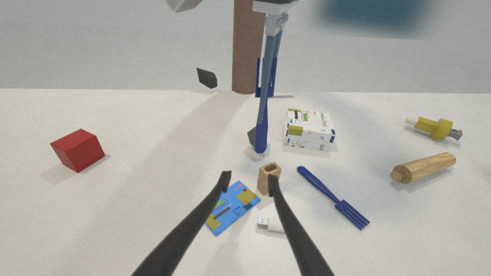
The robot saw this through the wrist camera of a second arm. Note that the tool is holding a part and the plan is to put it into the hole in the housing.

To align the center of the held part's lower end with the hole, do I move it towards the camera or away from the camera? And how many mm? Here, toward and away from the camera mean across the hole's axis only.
Towards, 2 mm

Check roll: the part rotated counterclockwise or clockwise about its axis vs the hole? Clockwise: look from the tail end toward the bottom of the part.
Clockwise

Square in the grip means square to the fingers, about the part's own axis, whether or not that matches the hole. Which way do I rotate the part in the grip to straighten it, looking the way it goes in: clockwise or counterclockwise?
clockwise

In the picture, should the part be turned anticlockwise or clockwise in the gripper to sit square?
clockwise

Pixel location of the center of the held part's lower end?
(259, 152)

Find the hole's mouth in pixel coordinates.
(270, 168)

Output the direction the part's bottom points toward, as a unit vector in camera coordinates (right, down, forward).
[-0.02, 0.80, 0.60]

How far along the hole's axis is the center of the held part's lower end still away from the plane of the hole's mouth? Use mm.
20 mm

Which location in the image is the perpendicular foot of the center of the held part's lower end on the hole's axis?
(272, 155)

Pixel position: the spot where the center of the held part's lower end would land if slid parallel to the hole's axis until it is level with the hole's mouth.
(258, 164)
